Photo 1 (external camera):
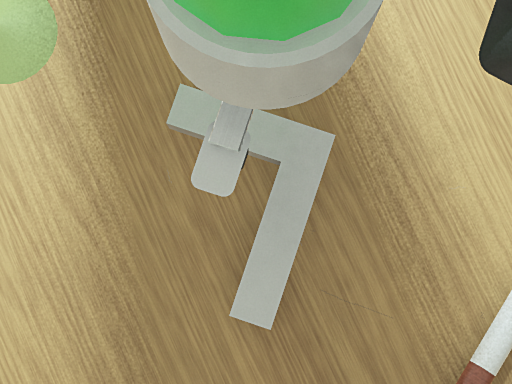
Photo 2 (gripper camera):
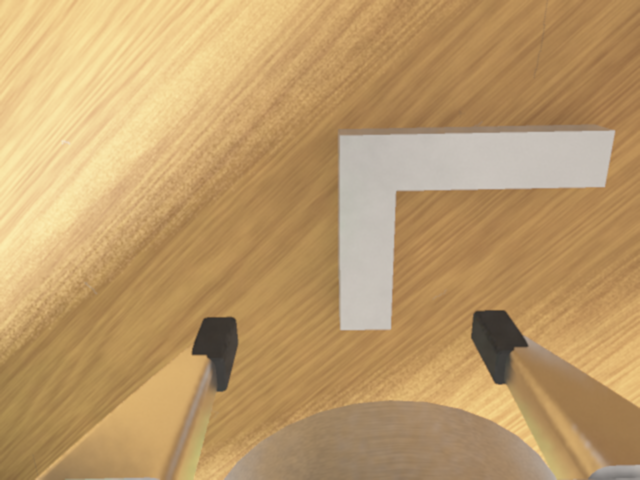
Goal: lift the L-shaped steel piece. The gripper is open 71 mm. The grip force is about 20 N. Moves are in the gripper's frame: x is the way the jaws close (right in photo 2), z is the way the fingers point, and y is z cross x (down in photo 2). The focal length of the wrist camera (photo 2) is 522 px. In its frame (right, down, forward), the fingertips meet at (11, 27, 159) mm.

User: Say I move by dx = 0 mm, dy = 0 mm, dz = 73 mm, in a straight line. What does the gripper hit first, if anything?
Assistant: Nothing

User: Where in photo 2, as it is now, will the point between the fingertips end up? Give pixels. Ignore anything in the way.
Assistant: (342, 241)

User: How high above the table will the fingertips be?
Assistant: 26 mm

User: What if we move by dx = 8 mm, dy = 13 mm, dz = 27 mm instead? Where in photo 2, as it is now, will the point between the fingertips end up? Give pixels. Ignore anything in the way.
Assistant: (370, 321)

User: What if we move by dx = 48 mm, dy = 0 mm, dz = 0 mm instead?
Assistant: (513, 324)
